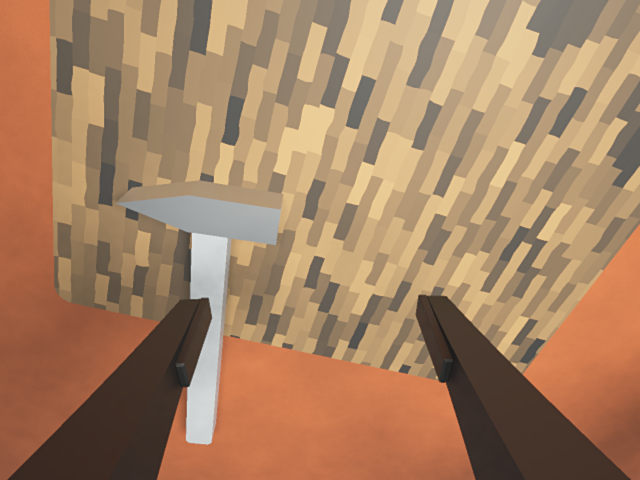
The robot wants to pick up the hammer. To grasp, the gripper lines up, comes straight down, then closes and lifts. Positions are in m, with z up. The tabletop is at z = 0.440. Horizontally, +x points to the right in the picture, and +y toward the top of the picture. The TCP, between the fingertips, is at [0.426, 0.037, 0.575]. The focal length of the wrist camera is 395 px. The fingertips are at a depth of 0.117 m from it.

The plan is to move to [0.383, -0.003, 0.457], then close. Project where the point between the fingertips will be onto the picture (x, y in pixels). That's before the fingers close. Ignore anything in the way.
[242, 236]

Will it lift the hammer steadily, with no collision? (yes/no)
no
